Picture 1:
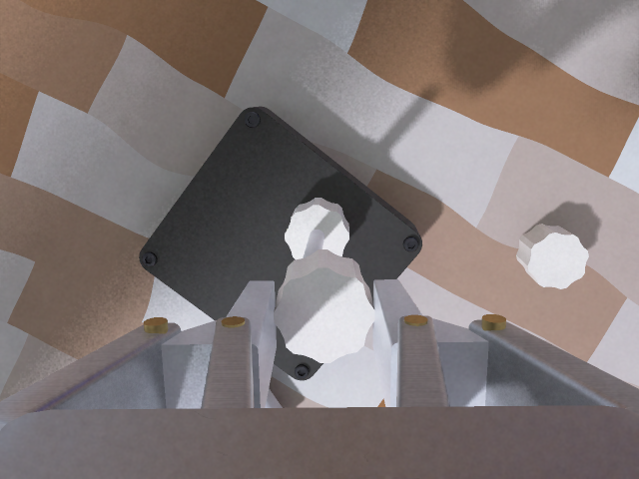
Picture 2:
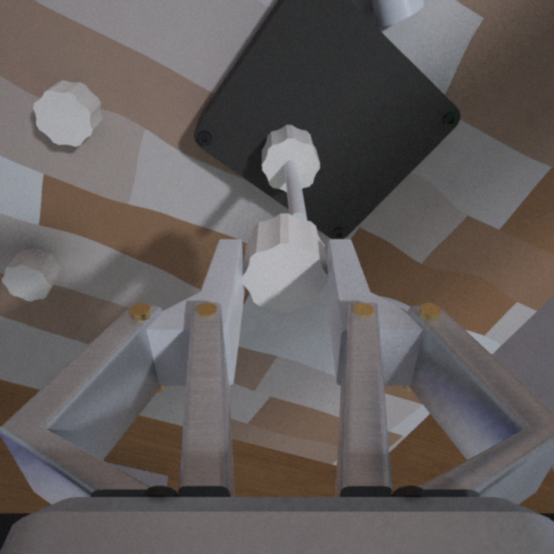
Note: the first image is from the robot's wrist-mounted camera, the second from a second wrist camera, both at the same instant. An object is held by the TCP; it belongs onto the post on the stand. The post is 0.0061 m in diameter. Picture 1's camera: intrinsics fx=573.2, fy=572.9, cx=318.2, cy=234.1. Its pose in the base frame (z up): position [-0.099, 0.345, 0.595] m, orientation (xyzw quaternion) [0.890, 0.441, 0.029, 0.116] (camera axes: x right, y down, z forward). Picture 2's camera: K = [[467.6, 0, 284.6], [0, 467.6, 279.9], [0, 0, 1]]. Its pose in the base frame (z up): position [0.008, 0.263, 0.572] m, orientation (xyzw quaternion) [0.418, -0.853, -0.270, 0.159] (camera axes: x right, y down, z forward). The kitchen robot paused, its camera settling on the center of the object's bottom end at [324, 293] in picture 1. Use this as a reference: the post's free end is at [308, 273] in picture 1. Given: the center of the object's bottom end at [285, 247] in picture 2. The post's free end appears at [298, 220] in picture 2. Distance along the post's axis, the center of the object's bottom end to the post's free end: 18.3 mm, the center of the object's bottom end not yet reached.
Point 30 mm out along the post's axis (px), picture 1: [300, 307]
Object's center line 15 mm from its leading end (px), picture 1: [324, 312]
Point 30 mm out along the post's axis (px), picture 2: [305, 268]
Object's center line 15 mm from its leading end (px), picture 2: [285, 274]
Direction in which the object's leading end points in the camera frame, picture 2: [0.00, -0.59, 0.80]
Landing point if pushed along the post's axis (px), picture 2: [282, 220]
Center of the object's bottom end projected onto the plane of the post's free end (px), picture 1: [326, 273]
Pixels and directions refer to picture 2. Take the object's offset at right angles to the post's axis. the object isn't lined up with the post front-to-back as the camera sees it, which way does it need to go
back, away from the camera
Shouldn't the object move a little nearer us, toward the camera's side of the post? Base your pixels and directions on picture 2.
No
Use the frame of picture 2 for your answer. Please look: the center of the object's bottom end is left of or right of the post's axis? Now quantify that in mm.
Left, 5.6 mm
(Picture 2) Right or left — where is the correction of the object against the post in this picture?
Right
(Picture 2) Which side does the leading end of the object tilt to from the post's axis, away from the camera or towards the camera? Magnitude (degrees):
0°
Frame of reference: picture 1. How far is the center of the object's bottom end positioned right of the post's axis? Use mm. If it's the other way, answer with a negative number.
5.5
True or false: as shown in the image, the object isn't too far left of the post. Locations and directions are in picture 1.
True
